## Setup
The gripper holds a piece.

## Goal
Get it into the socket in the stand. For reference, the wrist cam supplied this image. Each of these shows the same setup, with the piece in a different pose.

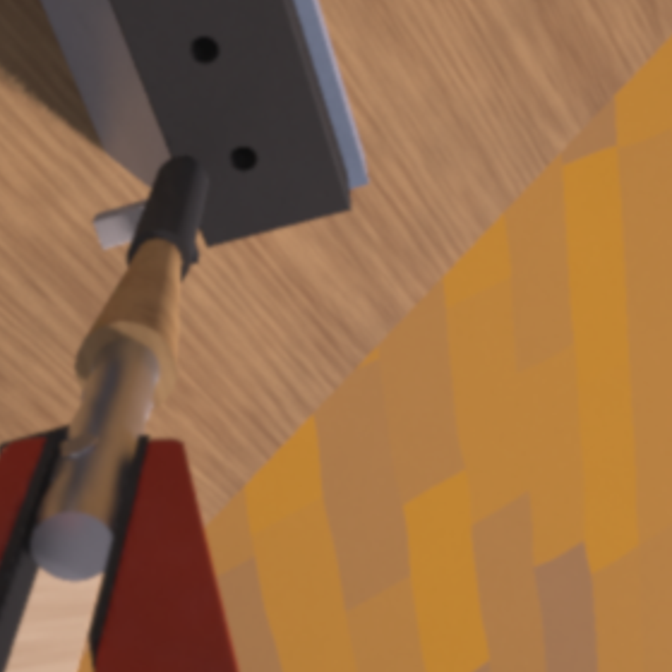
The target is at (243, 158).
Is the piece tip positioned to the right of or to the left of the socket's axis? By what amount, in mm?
8.2 mm left
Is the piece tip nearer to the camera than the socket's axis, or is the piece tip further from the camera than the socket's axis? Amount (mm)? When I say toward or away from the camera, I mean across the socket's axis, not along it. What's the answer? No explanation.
1.7 mm further
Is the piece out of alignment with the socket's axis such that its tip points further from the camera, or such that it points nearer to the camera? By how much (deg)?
9° further
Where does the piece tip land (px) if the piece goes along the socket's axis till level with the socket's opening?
(187, 160)
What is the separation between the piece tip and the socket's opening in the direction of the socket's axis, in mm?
2.1

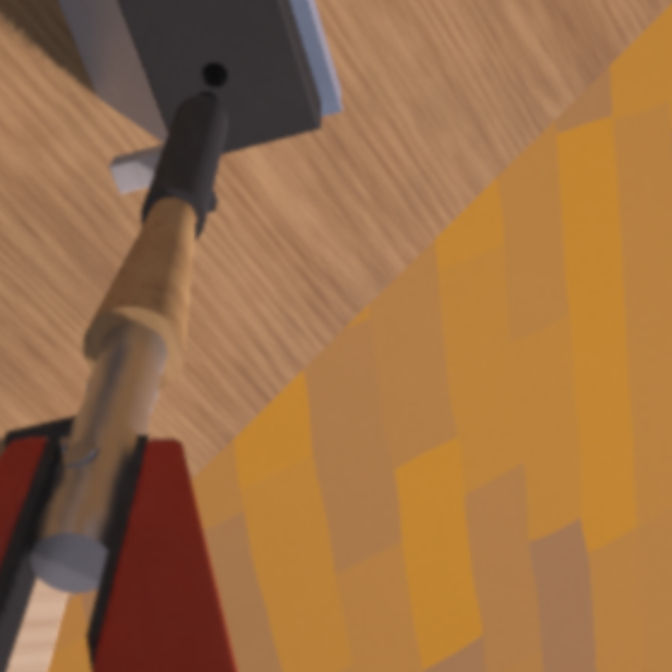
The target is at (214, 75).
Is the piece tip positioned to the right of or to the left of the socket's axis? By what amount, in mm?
0.0 mm
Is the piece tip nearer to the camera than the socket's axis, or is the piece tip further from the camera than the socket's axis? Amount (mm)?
0.0 mm
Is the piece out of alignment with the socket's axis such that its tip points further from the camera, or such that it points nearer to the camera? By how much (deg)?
0°
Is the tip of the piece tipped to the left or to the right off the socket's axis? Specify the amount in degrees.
0°
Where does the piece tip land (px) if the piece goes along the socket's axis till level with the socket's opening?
(214, 75)
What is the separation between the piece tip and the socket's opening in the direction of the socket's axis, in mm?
11.5

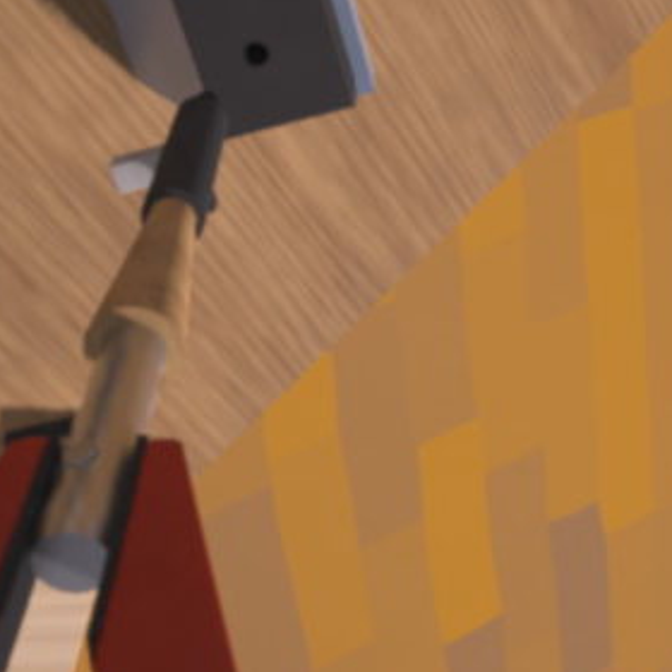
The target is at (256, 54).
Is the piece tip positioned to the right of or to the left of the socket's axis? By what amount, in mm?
5.2 mm left
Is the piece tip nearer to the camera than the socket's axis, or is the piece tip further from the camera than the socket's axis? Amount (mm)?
1.7 mm further
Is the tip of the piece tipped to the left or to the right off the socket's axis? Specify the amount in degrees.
1° left
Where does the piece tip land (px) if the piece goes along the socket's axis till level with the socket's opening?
(223, 54)
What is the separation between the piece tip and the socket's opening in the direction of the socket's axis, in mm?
21.2

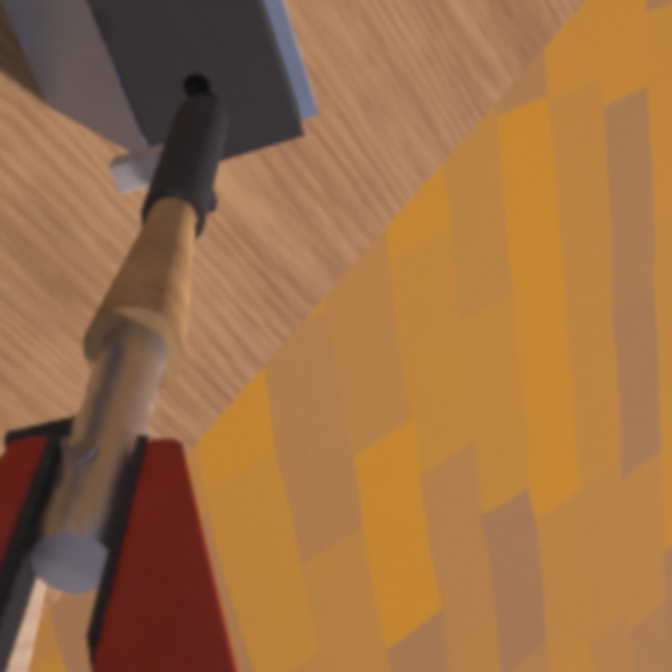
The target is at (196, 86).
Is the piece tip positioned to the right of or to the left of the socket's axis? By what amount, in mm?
1.5 mm right
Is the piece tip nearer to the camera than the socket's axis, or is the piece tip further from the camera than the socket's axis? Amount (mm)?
0.4 mm nearer
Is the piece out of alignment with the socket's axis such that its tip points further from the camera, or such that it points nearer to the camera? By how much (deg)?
1° further
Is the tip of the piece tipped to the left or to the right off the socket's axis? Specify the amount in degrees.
7° right
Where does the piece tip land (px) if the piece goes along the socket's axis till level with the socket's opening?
(206, 84)
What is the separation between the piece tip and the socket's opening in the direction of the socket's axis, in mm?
7.1

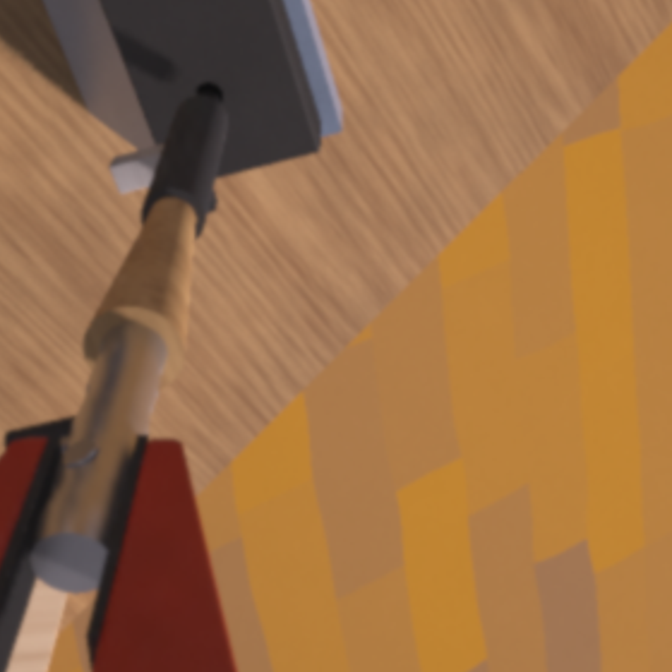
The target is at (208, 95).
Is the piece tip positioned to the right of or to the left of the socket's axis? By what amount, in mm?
0.0 mm
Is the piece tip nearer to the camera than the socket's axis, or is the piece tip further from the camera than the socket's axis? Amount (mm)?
0.0 mm
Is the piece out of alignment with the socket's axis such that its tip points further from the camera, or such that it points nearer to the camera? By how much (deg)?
0°
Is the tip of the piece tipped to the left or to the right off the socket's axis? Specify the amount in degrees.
0°
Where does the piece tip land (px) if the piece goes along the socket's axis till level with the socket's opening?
(208, 95)
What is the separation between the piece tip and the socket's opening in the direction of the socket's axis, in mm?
2.8
